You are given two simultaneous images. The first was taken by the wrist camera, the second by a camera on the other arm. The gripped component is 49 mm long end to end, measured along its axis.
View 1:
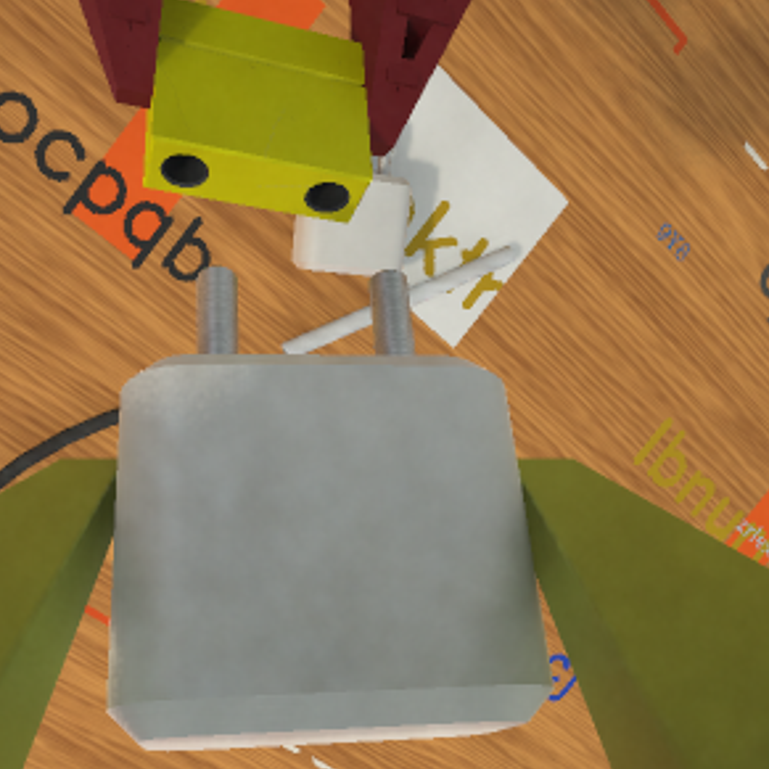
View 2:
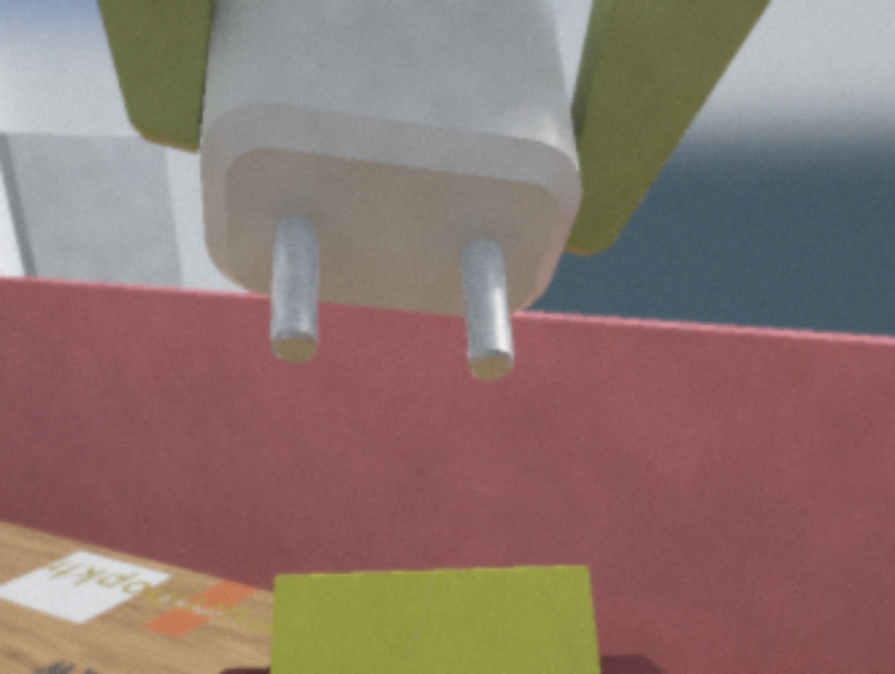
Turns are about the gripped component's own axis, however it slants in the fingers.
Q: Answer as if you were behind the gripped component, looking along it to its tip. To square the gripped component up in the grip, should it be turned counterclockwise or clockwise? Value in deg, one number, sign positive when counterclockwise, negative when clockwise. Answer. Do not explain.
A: +6
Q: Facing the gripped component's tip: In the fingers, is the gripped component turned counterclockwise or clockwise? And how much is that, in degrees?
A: Counterclockwise, 6°
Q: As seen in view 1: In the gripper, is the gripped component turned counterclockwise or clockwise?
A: Clockwise
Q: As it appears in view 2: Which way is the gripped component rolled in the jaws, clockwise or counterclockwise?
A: Counterclockwise
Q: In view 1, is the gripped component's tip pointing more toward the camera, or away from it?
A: Away
